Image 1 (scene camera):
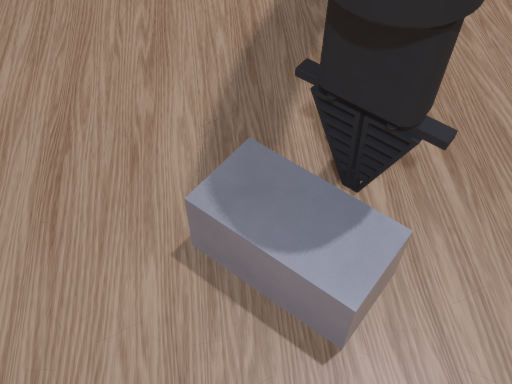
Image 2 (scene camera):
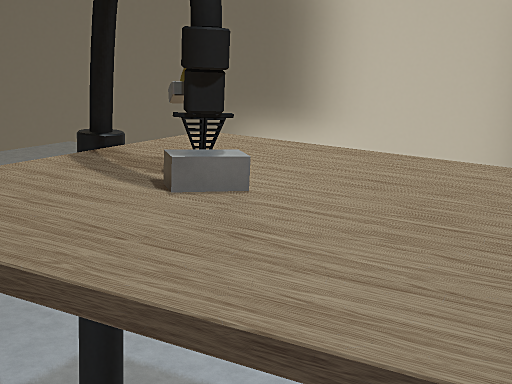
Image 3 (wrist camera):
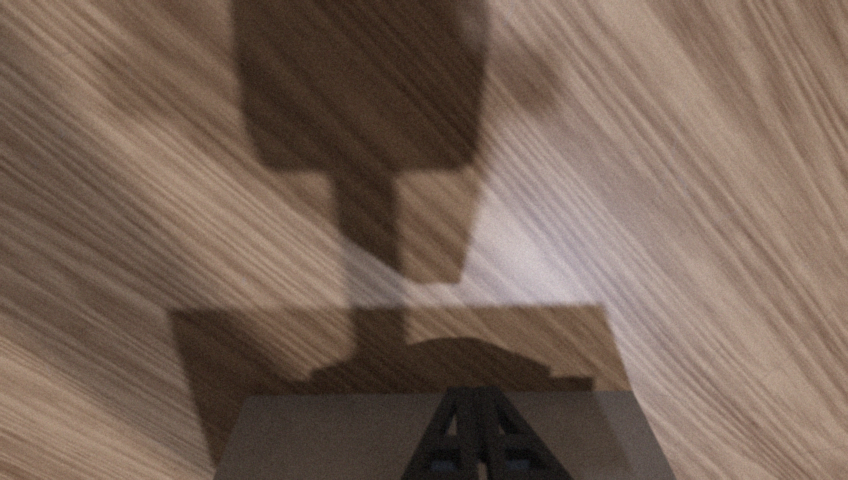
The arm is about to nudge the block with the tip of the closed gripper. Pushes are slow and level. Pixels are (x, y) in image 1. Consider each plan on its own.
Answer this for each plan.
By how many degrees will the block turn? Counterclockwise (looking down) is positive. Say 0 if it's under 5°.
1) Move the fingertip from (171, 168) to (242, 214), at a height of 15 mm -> 0
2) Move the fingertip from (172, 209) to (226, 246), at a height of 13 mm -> 13
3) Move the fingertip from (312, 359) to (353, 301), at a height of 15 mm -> 20
